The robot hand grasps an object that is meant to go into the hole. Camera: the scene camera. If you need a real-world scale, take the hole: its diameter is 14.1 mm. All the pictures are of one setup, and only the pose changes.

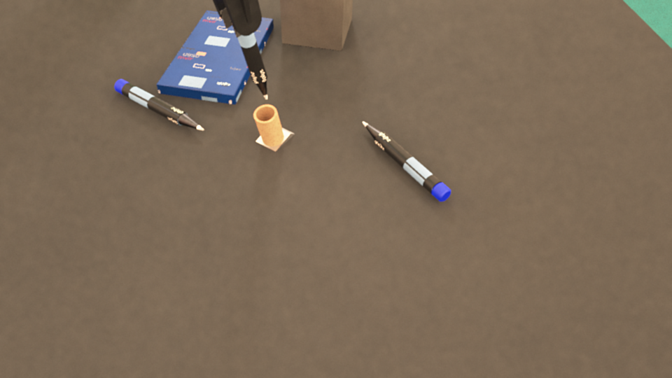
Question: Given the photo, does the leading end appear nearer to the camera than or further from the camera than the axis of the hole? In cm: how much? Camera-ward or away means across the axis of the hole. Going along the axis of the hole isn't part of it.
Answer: 1.4 cm further
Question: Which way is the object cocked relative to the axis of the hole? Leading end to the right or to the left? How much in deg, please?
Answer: 0.5° right
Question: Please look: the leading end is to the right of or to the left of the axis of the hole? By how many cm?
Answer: 0.4 cm right
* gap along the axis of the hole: 0.0 cm

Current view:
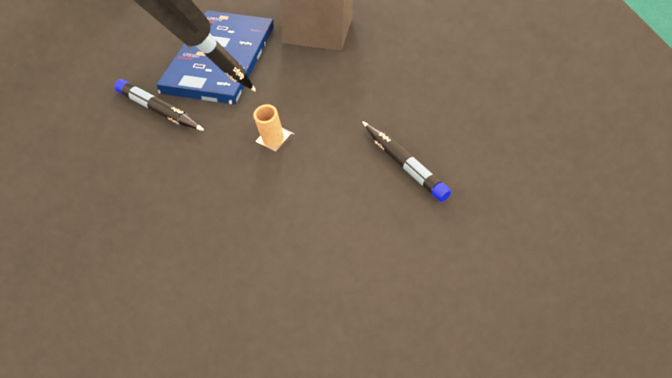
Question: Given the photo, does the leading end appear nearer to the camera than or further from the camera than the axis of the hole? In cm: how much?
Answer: 0.1 cm nearer
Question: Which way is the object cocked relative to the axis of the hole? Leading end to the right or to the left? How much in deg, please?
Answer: 18.7° right
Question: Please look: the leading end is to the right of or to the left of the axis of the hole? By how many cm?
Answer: 0.2 cm left
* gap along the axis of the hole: 2.7 cm
